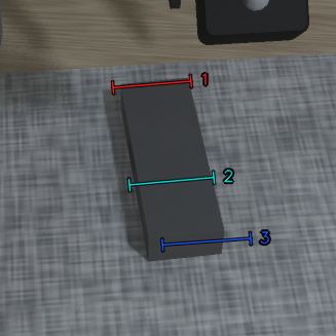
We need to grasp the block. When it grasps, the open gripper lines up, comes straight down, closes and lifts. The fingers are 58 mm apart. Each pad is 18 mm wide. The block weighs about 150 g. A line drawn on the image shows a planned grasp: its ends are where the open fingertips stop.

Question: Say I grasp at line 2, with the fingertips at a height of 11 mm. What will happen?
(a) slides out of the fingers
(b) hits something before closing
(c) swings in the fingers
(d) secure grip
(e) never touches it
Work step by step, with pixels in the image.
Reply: Open fingertips: [129, 184] and [213, 177]
Way in: clear.
The fingers overlap it by 14 mm from their tips.
Width at the pads: 48 mm
Once gripped, the pads press on it head-on.
Weight: about 150 g
Center of mass: [169, 165], 13 mm horizontally from the middle of where it's gripped
The pads can hold that.
Answer: d
